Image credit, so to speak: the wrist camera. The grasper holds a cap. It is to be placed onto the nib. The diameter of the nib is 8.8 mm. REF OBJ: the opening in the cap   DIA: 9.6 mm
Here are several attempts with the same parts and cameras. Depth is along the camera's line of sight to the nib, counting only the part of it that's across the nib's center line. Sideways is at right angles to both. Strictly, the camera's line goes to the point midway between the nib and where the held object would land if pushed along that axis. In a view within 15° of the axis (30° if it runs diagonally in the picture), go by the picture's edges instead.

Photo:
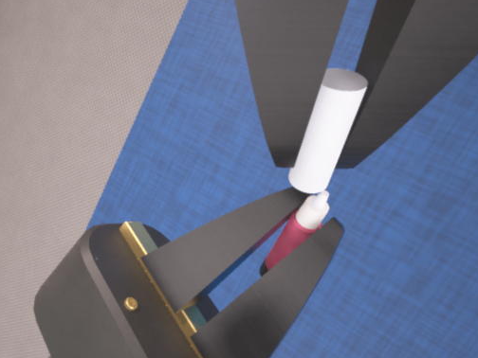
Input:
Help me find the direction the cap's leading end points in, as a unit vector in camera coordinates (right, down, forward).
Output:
[-0.01, 0.69, 0.72]

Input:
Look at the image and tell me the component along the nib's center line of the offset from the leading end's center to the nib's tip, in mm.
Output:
3.0 mm

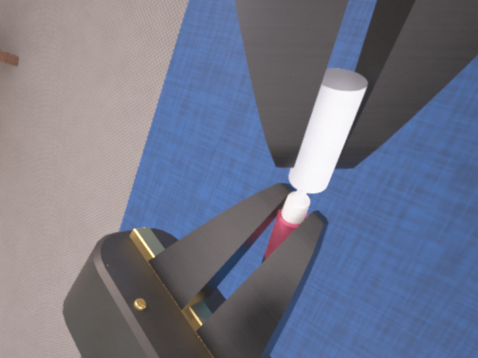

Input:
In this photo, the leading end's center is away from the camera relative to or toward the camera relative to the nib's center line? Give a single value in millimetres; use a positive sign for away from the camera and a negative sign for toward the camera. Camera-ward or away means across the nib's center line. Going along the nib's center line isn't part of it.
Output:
-1.5

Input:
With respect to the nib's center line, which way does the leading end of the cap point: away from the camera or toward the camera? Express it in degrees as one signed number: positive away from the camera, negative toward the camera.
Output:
-1

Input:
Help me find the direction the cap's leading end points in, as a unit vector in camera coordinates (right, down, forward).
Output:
[-0.01, 0.69, 0.72]

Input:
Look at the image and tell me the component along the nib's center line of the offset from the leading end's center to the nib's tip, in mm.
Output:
6.0 mm

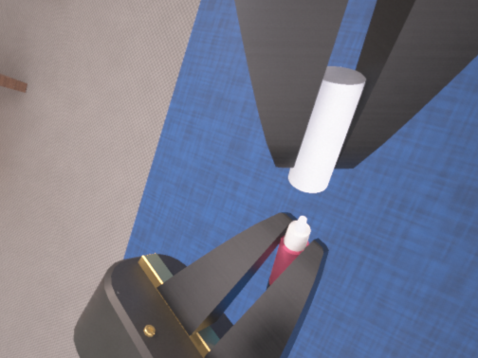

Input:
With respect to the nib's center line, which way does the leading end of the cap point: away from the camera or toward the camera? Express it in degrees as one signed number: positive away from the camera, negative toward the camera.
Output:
-3

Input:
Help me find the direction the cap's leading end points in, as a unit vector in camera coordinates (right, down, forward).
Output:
[-0.02, 0.75, 0.66]

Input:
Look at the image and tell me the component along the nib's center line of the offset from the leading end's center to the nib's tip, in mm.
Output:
18.2 mm

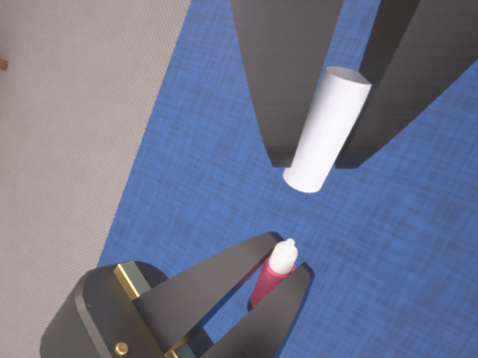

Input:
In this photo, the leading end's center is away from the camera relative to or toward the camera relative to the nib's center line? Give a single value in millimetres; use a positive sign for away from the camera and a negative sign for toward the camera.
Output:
9.4

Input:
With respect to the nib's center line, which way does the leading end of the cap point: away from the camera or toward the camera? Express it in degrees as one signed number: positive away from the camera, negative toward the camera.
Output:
-8

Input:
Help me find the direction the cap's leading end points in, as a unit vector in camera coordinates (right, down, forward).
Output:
[-0.17, 0.76, 0.62]

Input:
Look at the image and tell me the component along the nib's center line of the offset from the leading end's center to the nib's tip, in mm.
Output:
19.0 mm

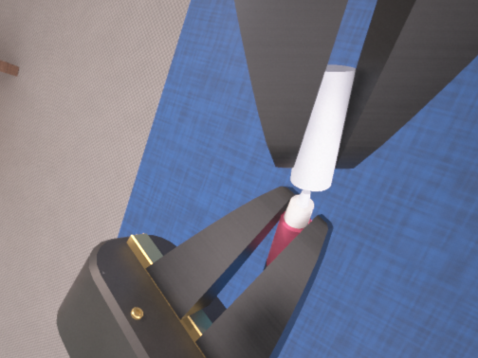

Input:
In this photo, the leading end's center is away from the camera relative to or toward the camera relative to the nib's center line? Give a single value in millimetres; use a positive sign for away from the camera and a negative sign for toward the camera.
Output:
0.0

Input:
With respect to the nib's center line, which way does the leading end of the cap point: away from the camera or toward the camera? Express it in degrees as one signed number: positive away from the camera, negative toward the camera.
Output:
-13

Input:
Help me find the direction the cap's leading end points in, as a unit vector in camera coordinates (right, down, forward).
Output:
[0.01, 0.86, 0.51]

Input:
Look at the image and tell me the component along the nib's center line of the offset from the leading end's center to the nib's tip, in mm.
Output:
4.6 mm

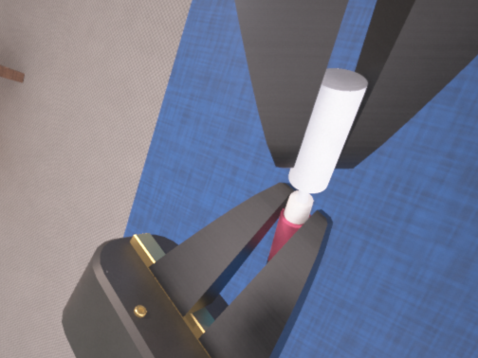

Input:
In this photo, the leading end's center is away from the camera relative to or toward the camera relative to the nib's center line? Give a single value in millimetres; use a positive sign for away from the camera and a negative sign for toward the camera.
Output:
0.0

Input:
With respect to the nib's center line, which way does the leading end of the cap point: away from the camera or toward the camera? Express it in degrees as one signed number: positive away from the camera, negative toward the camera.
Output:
0

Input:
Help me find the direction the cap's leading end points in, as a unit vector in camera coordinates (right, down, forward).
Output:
[-0.01, 0.69, 0.72]

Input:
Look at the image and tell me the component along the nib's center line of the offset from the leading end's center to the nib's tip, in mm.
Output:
3.4 mm

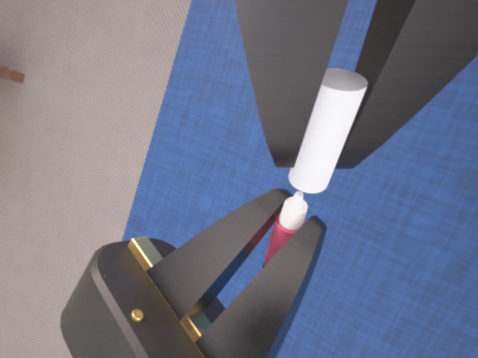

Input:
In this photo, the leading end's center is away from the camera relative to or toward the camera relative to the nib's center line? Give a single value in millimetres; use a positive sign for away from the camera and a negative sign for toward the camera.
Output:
1.1

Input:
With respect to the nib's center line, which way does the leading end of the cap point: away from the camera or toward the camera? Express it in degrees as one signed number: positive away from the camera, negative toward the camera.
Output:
0

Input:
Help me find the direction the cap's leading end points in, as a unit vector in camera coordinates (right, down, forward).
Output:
[-0.01, 0.69, 0.72]

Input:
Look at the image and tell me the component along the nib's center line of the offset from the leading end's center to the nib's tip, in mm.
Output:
5.9 mm

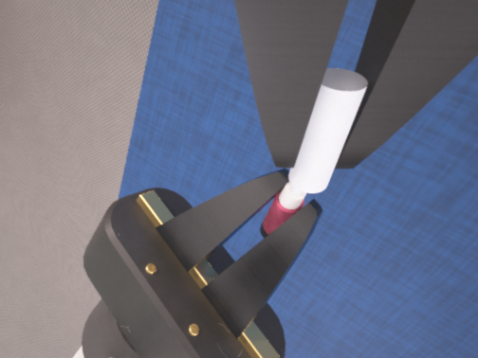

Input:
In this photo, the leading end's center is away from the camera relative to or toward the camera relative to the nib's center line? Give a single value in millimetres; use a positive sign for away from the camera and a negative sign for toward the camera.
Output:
-2.3

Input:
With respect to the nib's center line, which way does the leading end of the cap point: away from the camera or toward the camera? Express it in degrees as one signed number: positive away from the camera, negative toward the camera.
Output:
-16

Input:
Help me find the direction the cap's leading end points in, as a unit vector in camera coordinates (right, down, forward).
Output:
[-0.01, 0.69, 0.72]

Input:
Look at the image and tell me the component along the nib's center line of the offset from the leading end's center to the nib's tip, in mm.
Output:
7.7 mm
